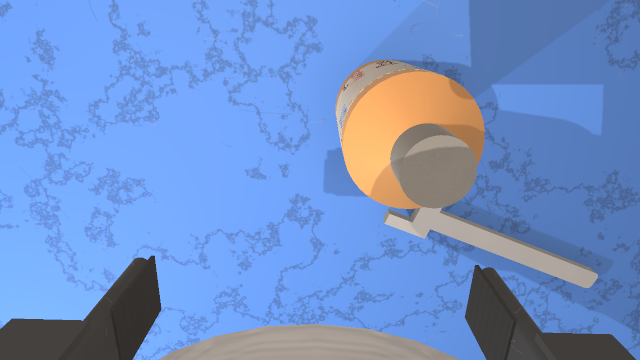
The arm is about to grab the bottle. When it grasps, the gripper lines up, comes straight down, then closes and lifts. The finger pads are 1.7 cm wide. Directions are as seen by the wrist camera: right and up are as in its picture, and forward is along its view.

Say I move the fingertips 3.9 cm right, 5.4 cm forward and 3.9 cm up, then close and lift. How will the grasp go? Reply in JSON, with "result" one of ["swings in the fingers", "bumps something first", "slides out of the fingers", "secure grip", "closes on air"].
{"result": "secure grip"}

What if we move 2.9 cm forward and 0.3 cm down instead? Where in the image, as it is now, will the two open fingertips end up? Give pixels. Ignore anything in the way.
(194, 268) and (436, 275)

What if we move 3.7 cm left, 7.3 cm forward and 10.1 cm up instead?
(142, 13) and (324, 20)

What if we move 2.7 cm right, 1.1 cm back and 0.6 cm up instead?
(256, 267) and (602, 277)

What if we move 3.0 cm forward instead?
(195, 259) and (435, 266)

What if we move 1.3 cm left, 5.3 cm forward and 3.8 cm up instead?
(182, 151) and (386, 157)

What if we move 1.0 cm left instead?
(121, 283) and (432, 291)
